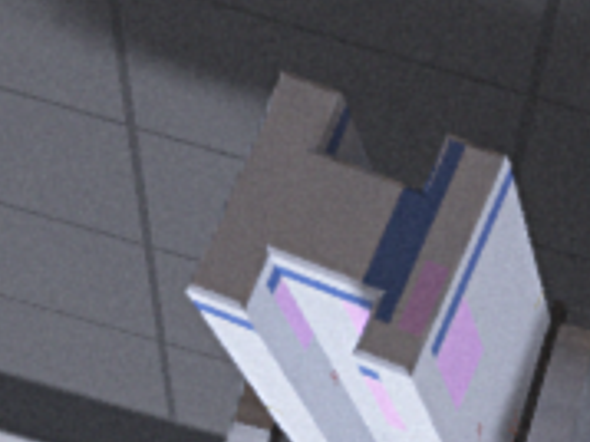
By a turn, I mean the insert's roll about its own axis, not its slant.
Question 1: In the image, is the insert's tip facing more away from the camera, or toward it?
Toward

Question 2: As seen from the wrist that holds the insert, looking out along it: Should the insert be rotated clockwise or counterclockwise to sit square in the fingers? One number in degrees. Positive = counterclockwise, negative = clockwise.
-8
